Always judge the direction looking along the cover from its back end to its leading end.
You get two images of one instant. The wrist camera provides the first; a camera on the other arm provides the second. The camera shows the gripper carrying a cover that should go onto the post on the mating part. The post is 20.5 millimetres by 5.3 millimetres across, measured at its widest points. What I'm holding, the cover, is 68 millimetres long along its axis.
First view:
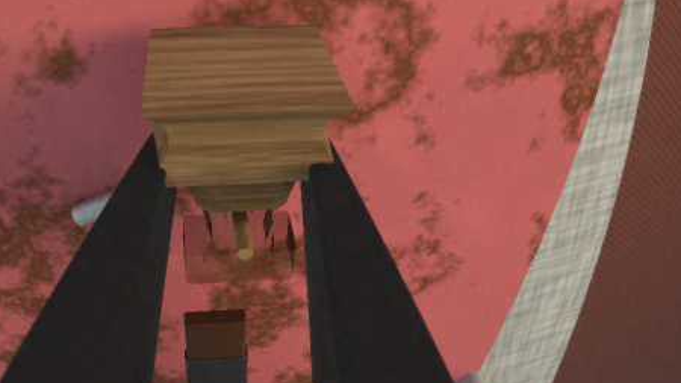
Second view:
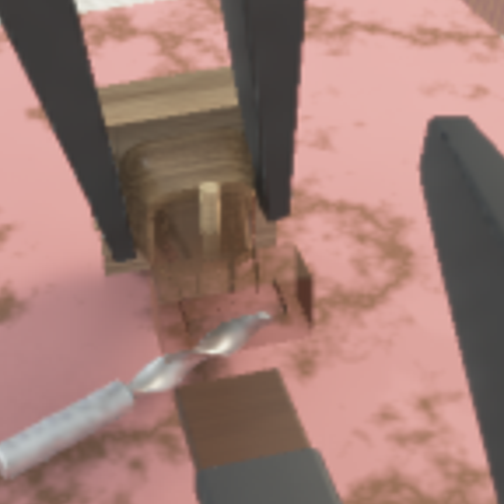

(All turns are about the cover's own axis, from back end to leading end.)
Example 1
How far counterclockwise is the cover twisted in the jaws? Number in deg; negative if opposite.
6
